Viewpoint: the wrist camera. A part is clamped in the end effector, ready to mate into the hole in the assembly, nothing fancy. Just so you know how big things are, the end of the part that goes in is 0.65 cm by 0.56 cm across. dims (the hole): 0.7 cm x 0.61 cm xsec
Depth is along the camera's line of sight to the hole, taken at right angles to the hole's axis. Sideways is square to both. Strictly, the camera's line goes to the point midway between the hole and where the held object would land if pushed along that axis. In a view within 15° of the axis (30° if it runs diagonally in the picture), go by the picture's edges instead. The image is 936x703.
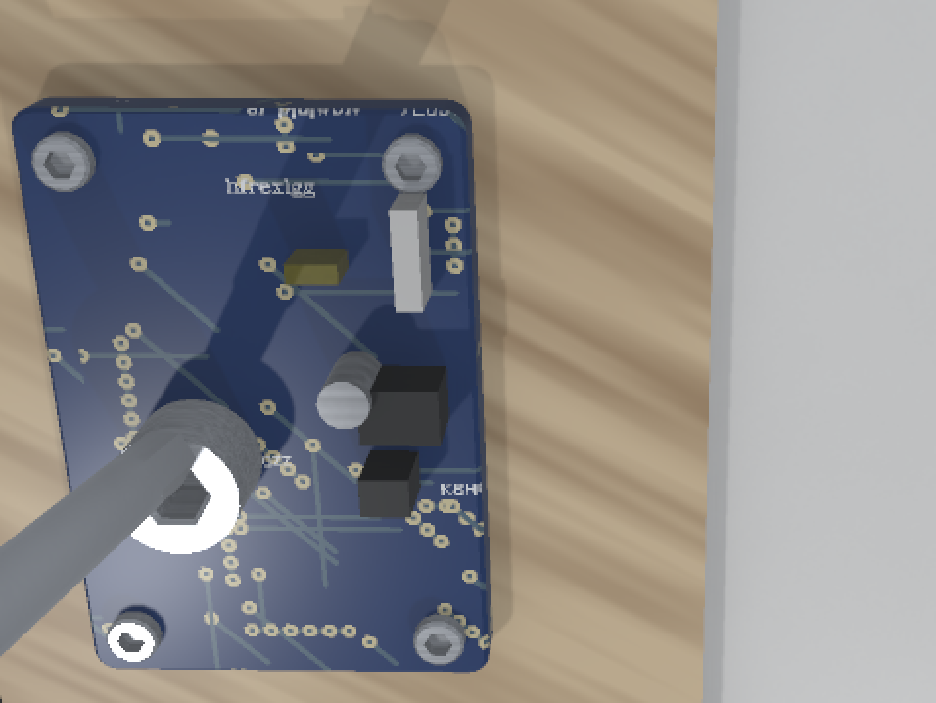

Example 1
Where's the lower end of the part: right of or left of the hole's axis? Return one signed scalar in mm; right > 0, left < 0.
-2.8
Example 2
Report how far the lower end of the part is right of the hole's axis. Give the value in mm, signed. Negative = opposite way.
-2.8
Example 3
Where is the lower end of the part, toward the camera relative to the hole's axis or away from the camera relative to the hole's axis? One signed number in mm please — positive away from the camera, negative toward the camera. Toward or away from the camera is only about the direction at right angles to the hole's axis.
-4.1
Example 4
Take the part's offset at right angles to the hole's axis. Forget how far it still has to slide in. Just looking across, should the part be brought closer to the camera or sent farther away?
farther away
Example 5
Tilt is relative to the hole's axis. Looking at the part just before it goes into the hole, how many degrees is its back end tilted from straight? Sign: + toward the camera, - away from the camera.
+8.4°
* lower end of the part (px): [167, 456]
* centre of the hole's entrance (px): [173, 496]
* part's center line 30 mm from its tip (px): [33, 571]
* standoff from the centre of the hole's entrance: 0.6 mm
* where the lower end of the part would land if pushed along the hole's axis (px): [169, 454]
